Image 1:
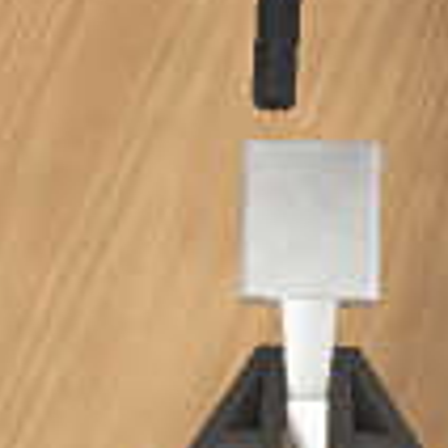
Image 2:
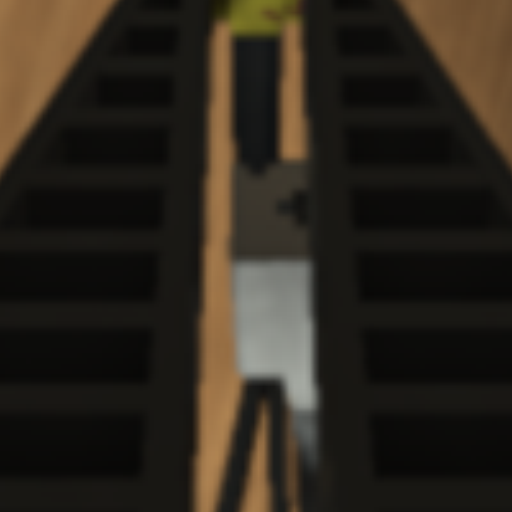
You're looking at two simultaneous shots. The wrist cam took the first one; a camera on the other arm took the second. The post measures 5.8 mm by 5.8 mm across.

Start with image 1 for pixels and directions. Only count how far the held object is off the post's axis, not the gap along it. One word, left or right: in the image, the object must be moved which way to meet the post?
left

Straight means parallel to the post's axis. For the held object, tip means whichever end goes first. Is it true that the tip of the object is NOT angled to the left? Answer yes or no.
no

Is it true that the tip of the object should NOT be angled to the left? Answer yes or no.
yes

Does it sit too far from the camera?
No.
